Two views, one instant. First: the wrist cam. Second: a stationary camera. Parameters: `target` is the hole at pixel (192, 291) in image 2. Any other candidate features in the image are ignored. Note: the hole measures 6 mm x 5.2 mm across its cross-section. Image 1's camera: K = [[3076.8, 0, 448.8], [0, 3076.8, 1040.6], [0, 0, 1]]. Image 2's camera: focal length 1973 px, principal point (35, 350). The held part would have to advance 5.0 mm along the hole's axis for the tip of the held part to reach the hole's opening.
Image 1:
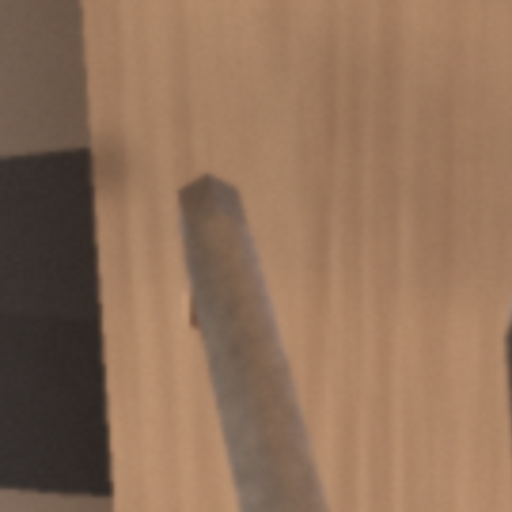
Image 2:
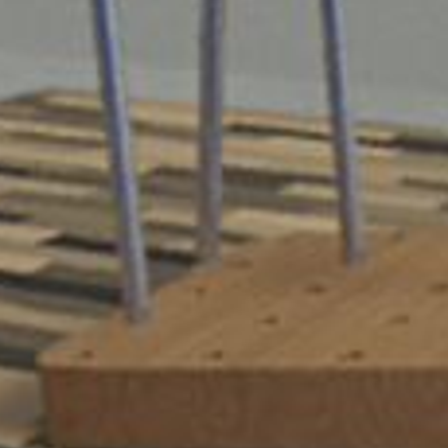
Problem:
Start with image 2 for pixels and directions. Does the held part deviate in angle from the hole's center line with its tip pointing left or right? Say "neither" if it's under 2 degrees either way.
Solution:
Left
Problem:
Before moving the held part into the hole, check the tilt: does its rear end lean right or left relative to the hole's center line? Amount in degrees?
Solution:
Right, 7 degrees
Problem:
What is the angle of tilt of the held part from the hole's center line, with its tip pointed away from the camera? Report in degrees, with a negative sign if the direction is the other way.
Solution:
3
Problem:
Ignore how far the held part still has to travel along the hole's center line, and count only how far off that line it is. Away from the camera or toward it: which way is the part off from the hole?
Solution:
away
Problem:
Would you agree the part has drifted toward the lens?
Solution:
No
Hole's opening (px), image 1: (219, 309)
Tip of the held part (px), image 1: (208, 206)
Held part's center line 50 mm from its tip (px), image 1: (272, 463)
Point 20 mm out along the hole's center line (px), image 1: (206, 404)
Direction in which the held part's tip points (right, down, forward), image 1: [-0.15, -0.55, 0.82]
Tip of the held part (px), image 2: (207, 259)
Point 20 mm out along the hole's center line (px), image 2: (183, 201)
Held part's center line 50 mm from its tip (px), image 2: (212, 32)
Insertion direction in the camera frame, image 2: [0.12, 0.97, 0.22]
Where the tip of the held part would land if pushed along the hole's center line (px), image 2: (209, 281)
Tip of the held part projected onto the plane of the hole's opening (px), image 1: (211, 185)
